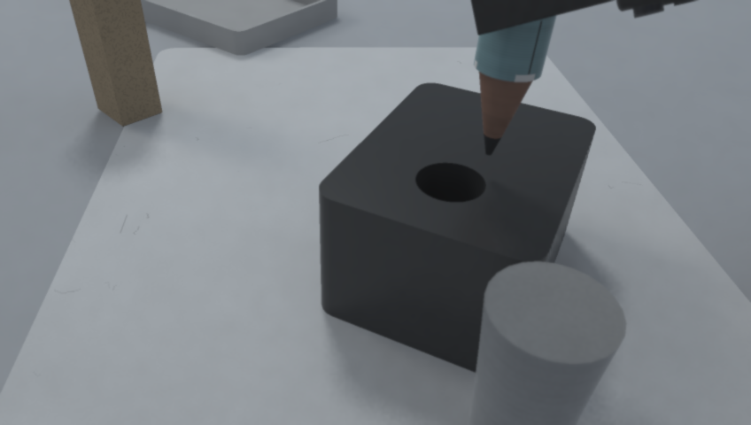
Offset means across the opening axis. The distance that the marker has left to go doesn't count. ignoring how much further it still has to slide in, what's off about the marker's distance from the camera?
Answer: it's too far
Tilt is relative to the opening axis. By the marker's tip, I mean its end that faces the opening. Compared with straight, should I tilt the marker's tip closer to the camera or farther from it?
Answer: Farther from the camera.
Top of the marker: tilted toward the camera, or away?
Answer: Away
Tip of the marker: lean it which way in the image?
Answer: Right
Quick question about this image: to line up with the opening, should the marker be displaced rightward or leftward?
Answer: It should be displaced leftward.
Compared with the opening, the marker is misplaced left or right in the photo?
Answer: Right
